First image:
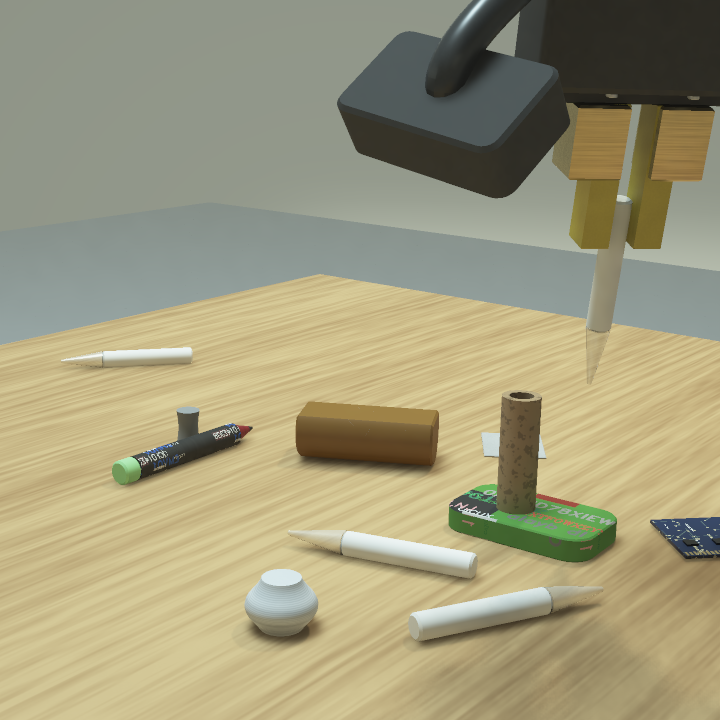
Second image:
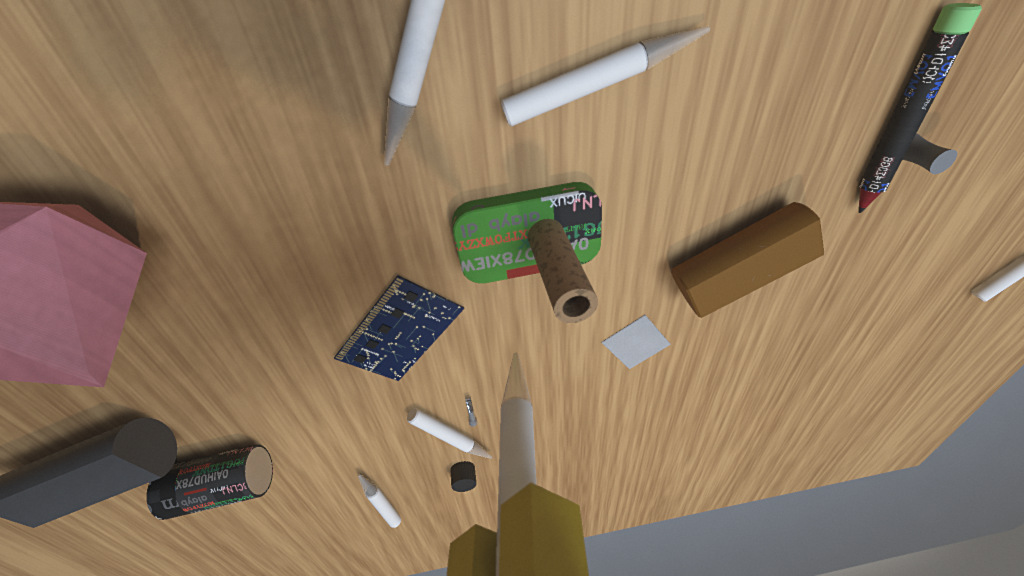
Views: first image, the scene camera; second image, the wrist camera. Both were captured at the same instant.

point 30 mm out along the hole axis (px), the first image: [525, 331]
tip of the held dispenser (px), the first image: [589, 383]
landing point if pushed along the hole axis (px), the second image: [512, 340]
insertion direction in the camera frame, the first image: [-0.02, 0.97, 0.25]
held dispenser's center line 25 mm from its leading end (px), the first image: [597, 332]

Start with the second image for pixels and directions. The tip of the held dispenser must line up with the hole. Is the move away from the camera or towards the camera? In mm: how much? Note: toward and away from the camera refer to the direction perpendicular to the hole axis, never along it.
7.3 mm towards

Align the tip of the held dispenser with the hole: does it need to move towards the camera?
yes
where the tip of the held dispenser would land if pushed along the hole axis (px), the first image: [587, 400]

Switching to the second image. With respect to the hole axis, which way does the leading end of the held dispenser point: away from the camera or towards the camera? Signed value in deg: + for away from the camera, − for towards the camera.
+9

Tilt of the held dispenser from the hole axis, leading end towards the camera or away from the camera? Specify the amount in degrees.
9° away

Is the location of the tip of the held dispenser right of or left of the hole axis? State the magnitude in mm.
28.7 mm left
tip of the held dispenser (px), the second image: [516, 354]
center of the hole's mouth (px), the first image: [521, 395]
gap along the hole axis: 8.1 mm
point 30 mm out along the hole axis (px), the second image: [600, 363]
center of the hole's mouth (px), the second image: [576, 306]

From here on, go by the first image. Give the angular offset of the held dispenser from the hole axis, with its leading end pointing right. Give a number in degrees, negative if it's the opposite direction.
-5

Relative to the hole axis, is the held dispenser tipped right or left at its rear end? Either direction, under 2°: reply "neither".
right

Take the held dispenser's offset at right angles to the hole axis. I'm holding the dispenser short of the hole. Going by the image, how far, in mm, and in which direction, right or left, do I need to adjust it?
29.6 mm, left
